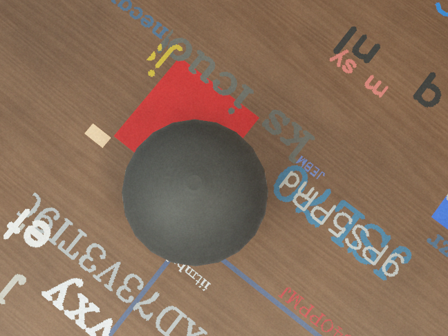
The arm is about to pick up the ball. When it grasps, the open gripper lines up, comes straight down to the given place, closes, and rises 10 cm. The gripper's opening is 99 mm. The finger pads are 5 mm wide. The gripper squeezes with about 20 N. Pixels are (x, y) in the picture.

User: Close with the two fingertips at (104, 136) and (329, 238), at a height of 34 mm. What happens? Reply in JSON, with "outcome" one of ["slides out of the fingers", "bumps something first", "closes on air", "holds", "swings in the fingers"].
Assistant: {"outcome": "holds"}
